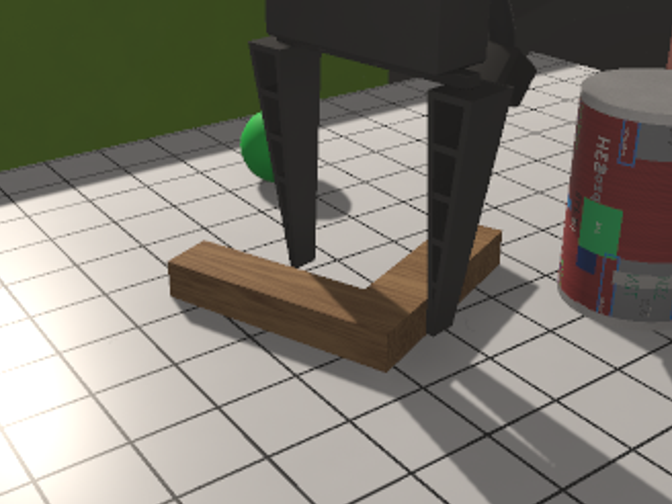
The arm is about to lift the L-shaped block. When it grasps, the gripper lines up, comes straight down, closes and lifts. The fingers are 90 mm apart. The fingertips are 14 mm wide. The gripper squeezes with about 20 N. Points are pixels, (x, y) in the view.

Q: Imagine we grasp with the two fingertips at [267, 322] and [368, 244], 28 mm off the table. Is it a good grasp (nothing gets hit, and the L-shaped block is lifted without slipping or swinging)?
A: No
